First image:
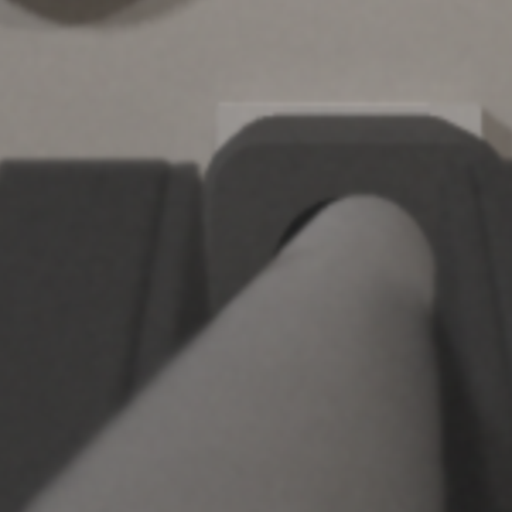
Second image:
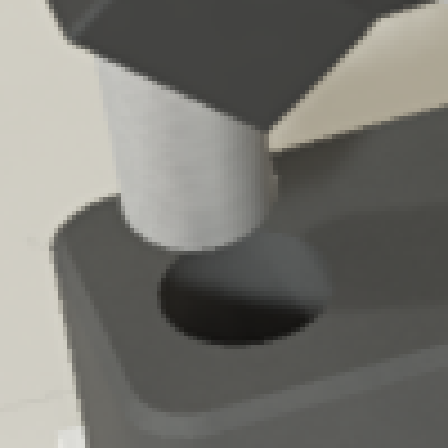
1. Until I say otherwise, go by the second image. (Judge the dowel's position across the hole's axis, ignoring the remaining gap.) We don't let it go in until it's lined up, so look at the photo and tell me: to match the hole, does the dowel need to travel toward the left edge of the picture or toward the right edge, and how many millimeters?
Toward the right edge, 2.6 mm
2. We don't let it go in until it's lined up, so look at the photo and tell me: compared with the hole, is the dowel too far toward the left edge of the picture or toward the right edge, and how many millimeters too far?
Toward the left edge, 2.6 mm
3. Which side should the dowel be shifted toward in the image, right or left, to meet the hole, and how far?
Right, 2.6 mm
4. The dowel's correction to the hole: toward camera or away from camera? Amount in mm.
Toward camera, 1.1 mm.
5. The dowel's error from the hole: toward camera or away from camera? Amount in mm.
Away from camera, 1.1 mm.
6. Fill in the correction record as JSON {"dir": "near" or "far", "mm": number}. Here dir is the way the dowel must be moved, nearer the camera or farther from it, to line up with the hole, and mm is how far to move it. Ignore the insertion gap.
{"dir": "near", "mm": 1.1}
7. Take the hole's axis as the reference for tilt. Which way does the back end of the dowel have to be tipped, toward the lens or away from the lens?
Away from the lens
